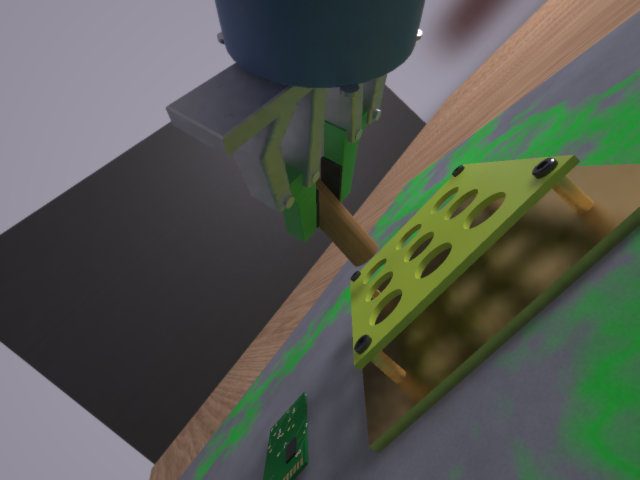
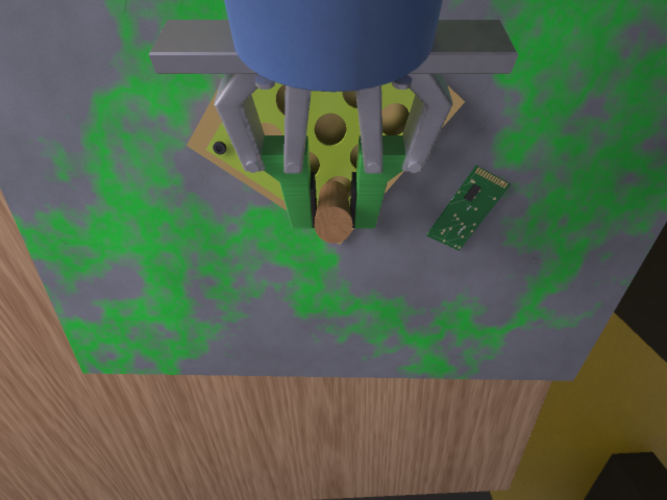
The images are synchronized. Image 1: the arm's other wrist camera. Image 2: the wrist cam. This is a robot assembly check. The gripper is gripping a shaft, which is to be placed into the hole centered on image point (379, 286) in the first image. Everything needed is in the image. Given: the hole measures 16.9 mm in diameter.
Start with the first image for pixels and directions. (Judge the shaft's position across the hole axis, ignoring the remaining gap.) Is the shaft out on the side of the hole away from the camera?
Yes

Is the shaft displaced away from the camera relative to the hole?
Yes

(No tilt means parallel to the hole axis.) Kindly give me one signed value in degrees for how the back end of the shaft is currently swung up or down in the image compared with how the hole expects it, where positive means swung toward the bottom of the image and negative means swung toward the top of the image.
-6°

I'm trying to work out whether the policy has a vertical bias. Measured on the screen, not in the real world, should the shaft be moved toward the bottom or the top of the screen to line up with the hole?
Bottom

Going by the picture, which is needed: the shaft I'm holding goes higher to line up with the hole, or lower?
lower

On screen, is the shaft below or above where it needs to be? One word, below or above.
above

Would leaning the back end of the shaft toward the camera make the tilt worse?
Yes

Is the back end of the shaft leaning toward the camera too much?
Yes
